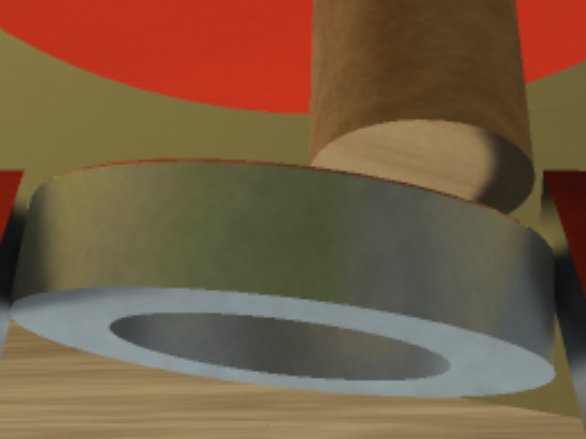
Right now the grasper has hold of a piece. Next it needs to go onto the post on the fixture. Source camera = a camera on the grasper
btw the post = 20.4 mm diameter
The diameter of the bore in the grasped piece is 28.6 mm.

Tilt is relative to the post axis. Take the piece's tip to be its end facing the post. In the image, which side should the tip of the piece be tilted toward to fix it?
Left
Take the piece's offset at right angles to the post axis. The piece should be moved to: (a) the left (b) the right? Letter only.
b
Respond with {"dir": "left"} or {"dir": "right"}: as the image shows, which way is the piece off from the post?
{"dir": "left"}
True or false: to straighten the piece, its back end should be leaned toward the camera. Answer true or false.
true
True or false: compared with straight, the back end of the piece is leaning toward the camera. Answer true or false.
false
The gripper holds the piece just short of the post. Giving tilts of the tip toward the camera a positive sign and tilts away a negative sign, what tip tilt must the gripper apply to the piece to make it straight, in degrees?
-14°
